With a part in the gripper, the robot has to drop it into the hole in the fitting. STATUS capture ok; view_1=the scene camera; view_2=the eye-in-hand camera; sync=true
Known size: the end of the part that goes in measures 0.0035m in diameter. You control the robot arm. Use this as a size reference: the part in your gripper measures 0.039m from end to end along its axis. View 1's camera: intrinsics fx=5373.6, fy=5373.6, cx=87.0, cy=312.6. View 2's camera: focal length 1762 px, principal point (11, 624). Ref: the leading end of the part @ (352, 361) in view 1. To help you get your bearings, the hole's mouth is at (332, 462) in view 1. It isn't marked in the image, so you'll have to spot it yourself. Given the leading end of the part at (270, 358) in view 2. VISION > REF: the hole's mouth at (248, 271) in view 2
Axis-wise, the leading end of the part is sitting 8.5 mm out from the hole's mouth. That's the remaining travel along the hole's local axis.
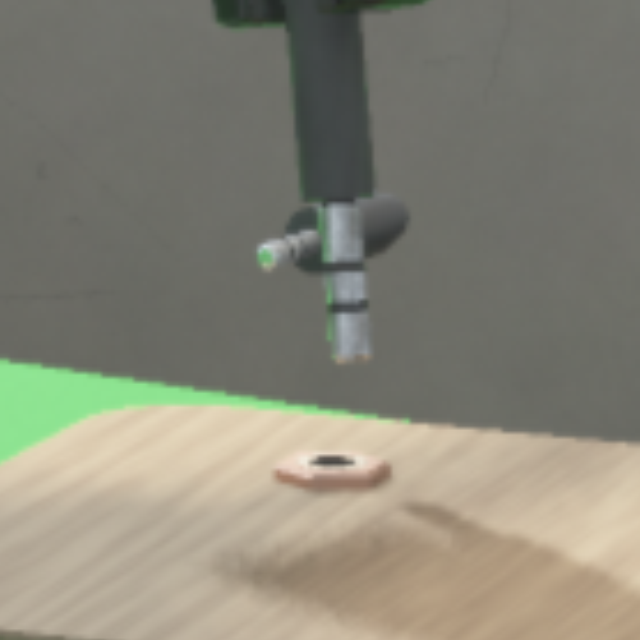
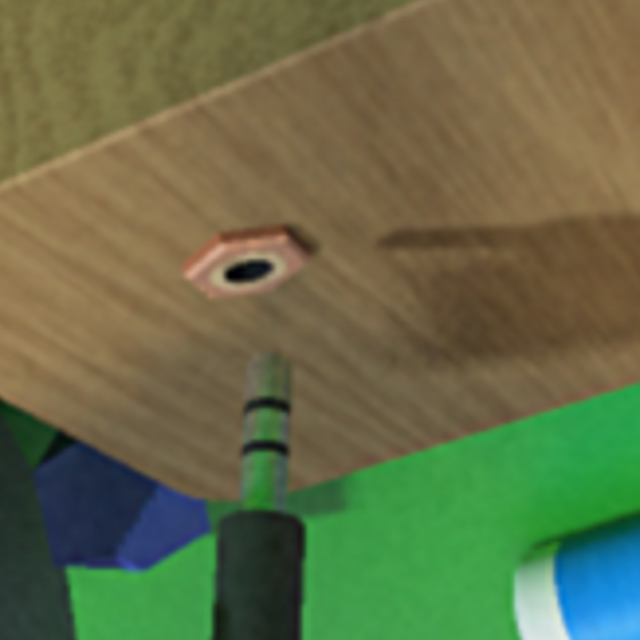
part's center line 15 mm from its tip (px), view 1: (337, 187)
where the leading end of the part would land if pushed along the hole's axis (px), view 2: (251, 258)
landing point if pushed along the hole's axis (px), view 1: (351, 458)

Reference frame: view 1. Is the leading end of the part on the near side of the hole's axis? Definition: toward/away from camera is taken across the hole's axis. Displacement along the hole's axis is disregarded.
no

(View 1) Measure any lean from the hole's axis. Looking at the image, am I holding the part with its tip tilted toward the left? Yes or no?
No

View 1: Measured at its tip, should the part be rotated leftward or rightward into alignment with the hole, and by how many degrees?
Leftward, 5°
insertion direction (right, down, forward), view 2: [-0.13, -0.95, 0.27]
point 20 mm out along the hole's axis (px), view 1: (334, 233)

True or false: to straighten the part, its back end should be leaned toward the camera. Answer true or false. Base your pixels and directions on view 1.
true
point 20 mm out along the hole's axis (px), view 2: (292, 507)
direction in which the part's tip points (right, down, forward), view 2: [0.09, -0.94, 0.33]
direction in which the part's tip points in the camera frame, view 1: [0.08, 1.00, -0.01]

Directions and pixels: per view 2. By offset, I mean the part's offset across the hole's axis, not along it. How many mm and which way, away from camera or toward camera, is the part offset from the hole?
2.1 mm toward the camera.

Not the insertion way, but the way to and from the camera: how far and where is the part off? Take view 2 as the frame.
2.1 mm too close to the camera
